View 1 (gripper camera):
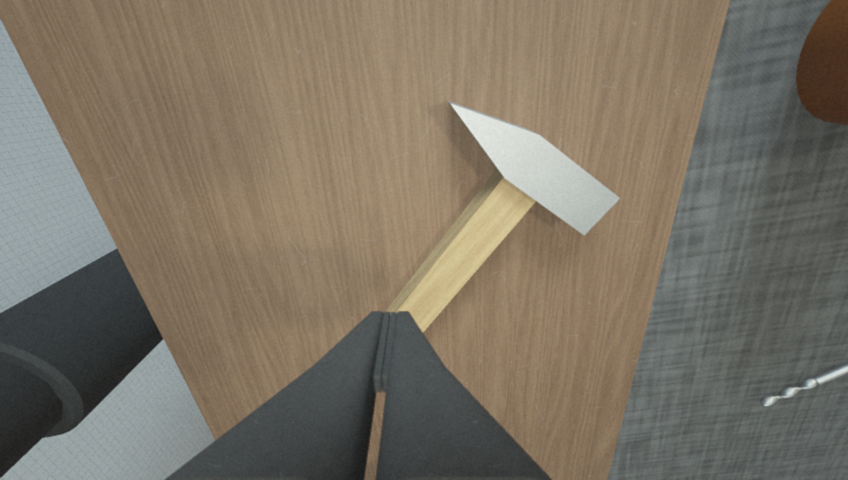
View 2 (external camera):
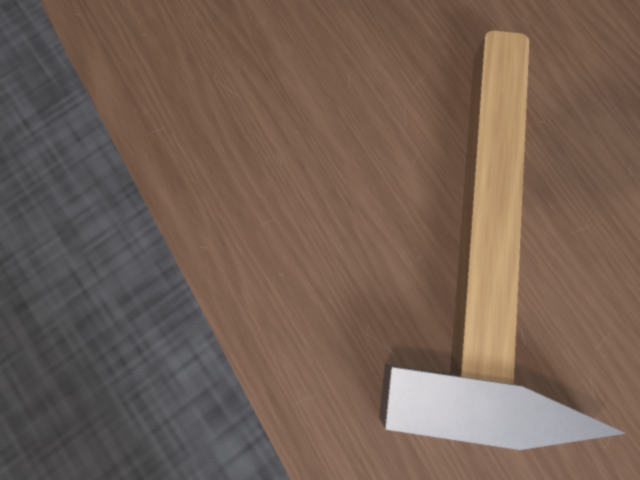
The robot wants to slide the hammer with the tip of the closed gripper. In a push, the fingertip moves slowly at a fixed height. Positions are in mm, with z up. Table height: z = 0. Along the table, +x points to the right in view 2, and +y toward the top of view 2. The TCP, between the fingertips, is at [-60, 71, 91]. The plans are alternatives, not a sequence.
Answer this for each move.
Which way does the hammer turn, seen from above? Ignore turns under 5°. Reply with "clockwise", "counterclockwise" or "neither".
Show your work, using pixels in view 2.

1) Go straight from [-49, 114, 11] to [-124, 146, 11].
Center of mass: [475, 382]
Path: [584, 182] to [418, 121]
Looking along the push, its line passes 104 mm right of the center of mass.
Pushing on the right turns it counterclockwise.
Answer: counterclockwise

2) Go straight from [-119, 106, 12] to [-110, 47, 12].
Center of mass: [475, 382]
Path: [434, 198] to [463, 330]
The line of the push goes through the center of mass.
The fingertip meets that side 73° from head-on, so it slides along it, and the force ends up left of the center of mass.
That turns it clockwise.
Answer: clockwise

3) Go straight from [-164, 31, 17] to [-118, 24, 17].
Center of mass: [475, 382]
Path: [339, 368] to [452, 384]
Looking along the push, its line passes 2 mm right of the center of mass.
That leaves almost no lever to turn it.
Answer: neither
